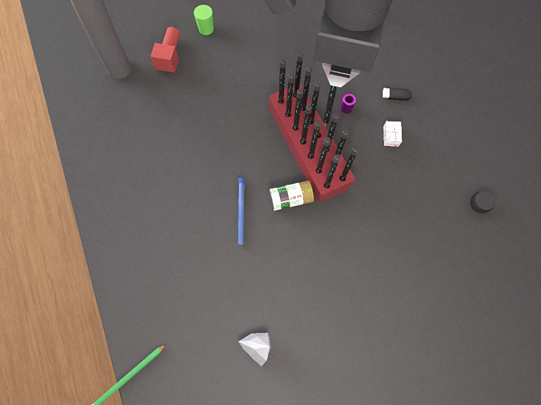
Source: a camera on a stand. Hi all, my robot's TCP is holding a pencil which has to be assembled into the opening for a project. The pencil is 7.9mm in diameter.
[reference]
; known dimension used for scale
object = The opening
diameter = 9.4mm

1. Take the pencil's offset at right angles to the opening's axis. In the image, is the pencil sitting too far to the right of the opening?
Yes
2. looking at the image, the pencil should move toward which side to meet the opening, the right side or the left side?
the left side
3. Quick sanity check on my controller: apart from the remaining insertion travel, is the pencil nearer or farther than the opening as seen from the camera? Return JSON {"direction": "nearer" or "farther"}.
{"direction": "nearer"}
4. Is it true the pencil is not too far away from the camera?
Yes
